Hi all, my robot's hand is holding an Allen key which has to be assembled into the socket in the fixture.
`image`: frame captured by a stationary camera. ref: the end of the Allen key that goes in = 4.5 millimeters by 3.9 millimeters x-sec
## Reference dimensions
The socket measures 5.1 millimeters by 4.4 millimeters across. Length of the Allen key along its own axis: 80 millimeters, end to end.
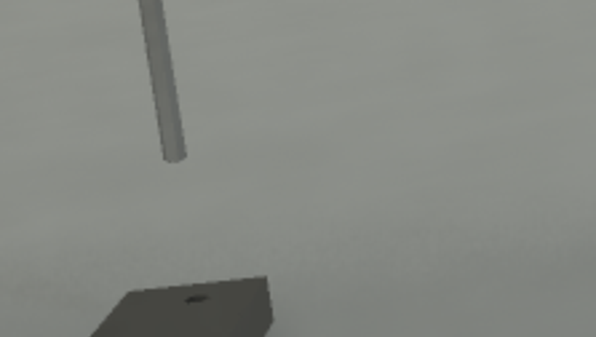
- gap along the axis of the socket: 26.0 mm
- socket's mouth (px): (197, 298)
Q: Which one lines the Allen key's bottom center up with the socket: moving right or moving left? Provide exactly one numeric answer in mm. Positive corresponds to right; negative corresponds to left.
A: -0.1
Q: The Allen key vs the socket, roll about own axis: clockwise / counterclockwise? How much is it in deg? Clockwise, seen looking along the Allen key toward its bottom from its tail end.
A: Hard to tell from this view: probably between 20.0° clockwise and 31.0° counterclockwise. I'd look again from closer, or from another side.
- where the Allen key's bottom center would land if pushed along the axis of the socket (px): (197, 299)
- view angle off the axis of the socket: 75.7°
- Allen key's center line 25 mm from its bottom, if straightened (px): (154, 25)
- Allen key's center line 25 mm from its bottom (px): (154, 25)
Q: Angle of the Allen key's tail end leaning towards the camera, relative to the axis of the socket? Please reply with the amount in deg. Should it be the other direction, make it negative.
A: 0.0
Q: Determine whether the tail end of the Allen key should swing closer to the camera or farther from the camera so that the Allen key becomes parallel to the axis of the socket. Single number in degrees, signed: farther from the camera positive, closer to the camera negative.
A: 0.0
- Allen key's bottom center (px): (175, 160)
